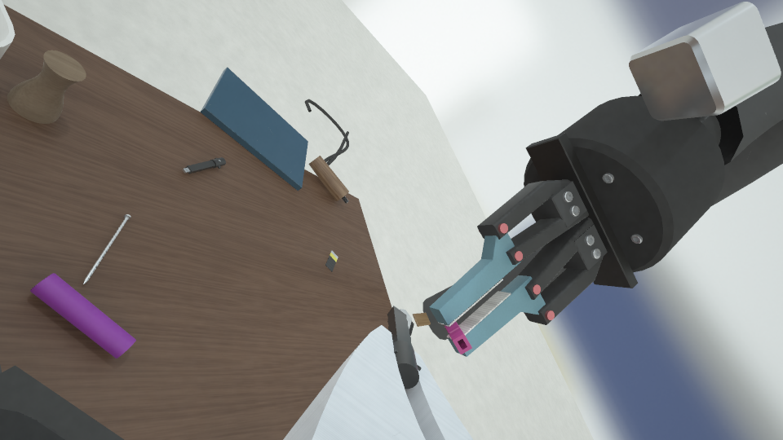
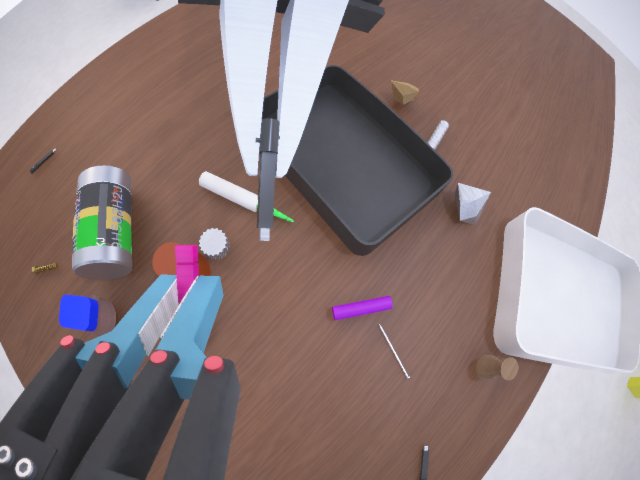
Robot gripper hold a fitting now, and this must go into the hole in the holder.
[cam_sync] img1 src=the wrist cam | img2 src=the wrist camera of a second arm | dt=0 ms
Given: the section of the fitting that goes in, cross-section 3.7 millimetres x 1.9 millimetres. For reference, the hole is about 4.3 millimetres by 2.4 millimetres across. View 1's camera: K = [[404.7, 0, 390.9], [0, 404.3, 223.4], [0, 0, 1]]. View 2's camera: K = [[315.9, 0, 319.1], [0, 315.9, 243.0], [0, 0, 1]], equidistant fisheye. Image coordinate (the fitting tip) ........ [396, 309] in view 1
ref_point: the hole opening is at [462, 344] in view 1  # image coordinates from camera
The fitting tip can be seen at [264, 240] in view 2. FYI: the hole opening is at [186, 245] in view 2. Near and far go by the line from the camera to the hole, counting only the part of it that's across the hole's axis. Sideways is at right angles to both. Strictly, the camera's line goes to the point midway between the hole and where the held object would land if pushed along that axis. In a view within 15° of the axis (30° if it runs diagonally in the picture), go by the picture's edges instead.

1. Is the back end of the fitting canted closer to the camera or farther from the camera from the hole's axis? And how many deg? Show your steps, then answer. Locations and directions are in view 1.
If it were straight, the fitting would be seen about 22° from end-on
It's seen about 20° from end-on
Its back end leans 22 - 20 = 2° closer to the camera, so its tip points farther from the camera
=> closer, 2°
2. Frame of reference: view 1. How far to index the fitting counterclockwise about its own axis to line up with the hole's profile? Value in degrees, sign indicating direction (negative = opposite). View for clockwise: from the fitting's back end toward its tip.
-24
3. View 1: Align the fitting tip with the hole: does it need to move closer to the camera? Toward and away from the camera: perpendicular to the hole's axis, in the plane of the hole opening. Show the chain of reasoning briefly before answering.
View 1: tip at [396, 309], hole at [462, 344]
View 2: tip at [264, 240], hole at [186, 245]
Let g be the gap along the axis, d the offset away from view 1's camera, and s the offset to the right in view 1
s ≈ -18.0 mm
In view 1 it looks -23.2 mm out along the axis: 0.49 g + 0.87 d + 0.09 s = -23.2
In view 2 it looks 1.0 mm out along the axis: 1.0 g + 0.03 d - 0.05 s = 1.0
Solving: g = 0.9 mm, d = -25.3 mm
=> no
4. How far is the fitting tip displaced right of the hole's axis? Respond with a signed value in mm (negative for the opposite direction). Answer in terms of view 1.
-18.0
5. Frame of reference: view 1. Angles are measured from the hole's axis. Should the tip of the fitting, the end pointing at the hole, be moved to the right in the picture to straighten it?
No
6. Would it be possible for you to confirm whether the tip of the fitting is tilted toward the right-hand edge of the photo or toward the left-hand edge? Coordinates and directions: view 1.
It is tilted toward the right-hand edge.
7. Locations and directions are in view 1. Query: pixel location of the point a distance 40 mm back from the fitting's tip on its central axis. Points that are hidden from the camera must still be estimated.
[402, 359]
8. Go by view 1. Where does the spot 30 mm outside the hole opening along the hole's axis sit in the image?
[486, 385]
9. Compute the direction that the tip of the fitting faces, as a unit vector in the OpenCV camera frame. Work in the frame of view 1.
[-0.04, -0.14, 0.99]
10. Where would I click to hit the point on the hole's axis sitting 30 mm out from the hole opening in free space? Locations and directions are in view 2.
[186, 164]
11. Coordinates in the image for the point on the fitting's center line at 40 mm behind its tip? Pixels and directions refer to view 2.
[268, 143]
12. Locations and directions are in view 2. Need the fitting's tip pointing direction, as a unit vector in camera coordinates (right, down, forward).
[-0.03, 1.00, 0.02]
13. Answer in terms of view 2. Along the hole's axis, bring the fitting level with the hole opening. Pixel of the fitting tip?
[264, 242]
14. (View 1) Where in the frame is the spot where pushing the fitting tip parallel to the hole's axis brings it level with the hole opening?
[395, 309]
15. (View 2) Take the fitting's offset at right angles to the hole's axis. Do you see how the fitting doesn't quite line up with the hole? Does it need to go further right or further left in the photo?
It needs to go further left.
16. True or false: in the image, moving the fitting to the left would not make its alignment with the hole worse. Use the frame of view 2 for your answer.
True
